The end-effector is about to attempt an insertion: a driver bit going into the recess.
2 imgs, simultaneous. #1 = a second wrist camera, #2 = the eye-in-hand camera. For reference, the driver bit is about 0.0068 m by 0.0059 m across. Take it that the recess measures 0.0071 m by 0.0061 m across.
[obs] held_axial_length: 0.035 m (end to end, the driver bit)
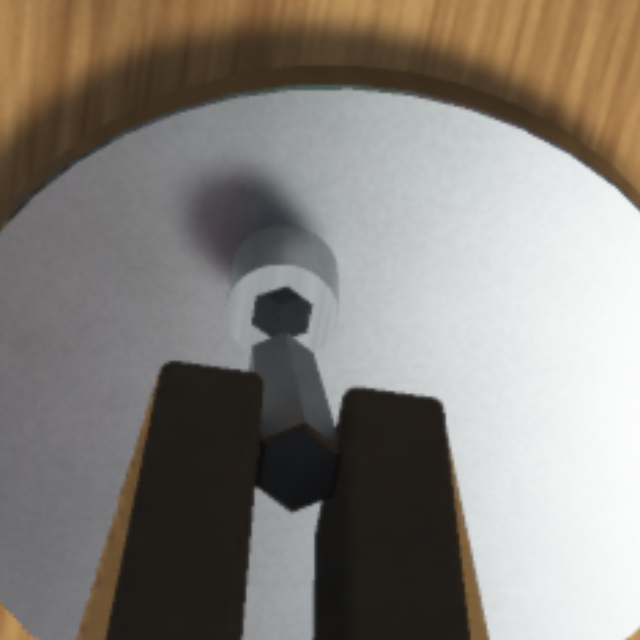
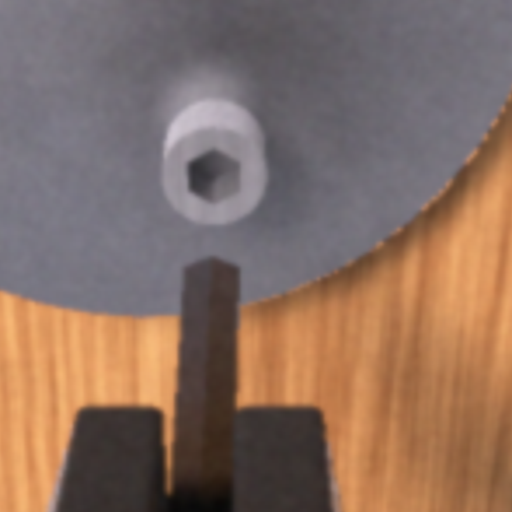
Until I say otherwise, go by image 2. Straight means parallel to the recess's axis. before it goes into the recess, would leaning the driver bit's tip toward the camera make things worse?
yes
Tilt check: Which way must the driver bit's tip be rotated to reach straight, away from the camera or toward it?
The tip must be rotated 21° away from the camera.
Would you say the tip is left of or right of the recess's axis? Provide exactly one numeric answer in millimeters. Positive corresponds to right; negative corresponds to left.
0.4
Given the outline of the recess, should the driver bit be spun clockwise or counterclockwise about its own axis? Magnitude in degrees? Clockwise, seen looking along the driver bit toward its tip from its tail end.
1° clockwise
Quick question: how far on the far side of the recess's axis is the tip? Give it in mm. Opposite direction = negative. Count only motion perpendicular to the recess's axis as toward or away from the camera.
4.1
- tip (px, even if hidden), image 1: x=280, y=365
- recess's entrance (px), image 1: x=281, y=314
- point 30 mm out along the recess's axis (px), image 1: x=270, y=485
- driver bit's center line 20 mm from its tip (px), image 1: x=289, y=417
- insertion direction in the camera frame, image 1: [0.00, -0.47, 0.88]
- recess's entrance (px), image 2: x=213, y=176
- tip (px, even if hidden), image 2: x=212, y=275
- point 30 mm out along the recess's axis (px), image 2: x=207, y=300
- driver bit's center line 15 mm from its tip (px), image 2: x=206, y=390
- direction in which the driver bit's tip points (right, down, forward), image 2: [0.02, -0.75, 0.66]
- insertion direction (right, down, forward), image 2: [0.00, -0.47, 0.88]
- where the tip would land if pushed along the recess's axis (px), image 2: x=215, y=210
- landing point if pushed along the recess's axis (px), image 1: x=286, y=280
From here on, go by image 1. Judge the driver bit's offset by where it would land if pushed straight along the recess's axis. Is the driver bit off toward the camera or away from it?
toward
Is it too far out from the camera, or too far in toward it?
Too far in toward the camera, 4.1 mm.
